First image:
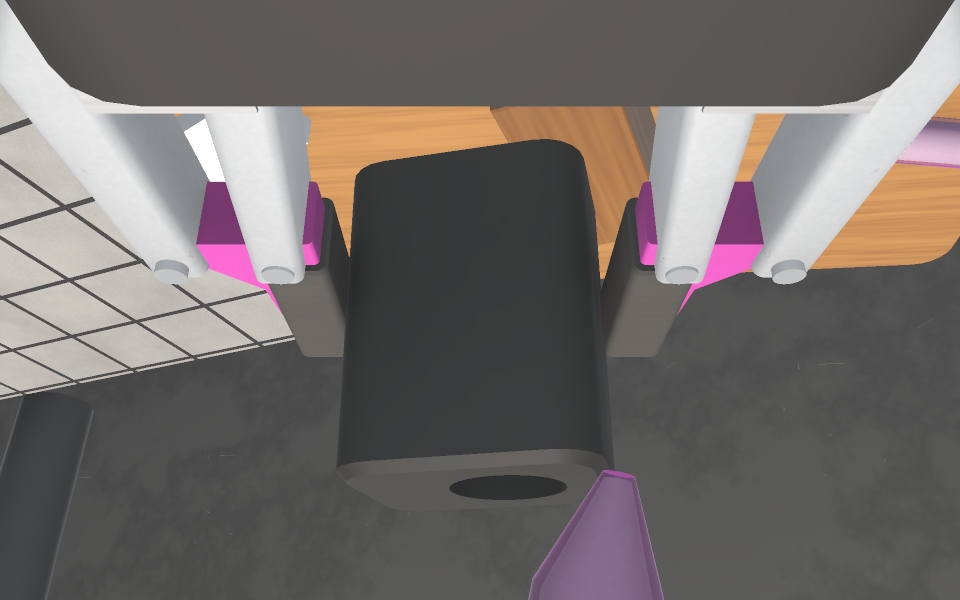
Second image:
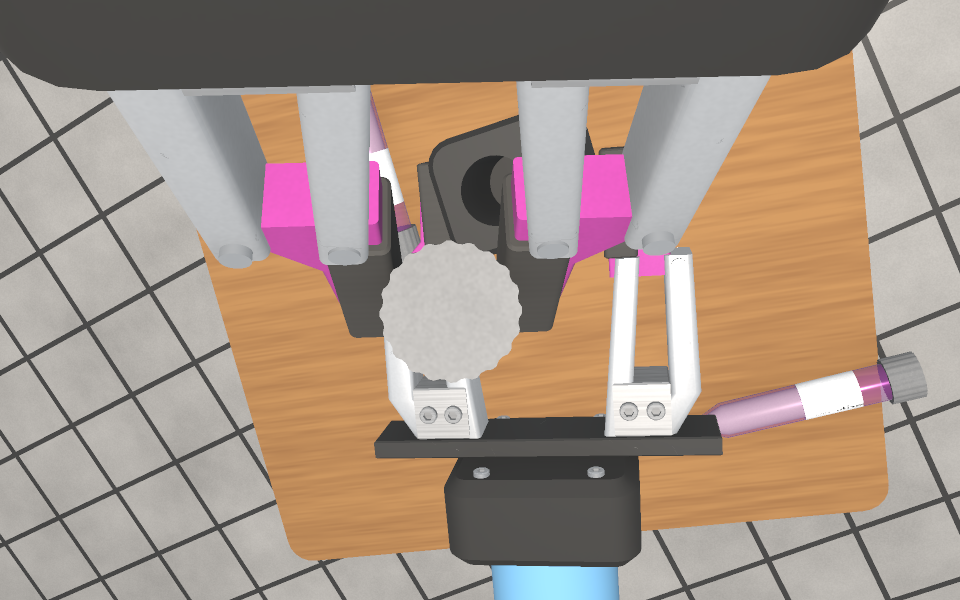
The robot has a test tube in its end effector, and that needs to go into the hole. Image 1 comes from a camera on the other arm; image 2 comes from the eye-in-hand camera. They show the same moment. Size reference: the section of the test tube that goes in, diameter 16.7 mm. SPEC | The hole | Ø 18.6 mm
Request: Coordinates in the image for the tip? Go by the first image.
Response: (619, 474)
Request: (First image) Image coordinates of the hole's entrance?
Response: (508, 488)
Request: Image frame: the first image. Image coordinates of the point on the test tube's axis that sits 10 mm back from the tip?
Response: (605, 552)
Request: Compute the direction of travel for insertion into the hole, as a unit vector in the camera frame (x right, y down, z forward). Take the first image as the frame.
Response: [-0.01, -0.91, 0.42]
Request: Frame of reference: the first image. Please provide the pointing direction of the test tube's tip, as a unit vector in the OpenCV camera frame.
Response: [0.22, -0.93, 0.31]
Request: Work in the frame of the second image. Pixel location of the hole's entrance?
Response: (495, 190)
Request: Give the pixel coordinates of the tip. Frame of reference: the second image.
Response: (450, 281)
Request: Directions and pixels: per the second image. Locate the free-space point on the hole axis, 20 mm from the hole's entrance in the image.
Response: (481, 196)
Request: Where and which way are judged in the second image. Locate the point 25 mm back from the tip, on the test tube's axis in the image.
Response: (450, 286)
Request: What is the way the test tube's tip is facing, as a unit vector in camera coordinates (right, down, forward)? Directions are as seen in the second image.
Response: [-0.04, -0.07, 1.00]
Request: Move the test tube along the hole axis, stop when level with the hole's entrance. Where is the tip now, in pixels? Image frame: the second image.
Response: (452, 279)
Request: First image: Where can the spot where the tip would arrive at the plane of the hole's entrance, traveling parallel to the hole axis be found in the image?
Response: (617, 450)
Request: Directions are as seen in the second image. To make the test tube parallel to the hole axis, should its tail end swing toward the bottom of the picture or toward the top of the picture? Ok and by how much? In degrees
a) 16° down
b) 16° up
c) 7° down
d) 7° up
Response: c
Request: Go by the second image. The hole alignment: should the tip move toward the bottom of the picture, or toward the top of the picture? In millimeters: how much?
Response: 24.1 mm up
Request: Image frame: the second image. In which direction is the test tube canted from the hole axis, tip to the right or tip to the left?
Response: Left
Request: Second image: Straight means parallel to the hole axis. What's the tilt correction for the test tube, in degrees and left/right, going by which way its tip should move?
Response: 13° right
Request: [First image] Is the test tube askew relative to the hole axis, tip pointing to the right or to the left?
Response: Right
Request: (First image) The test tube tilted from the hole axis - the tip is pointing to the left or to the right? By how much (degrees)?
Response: 14° right
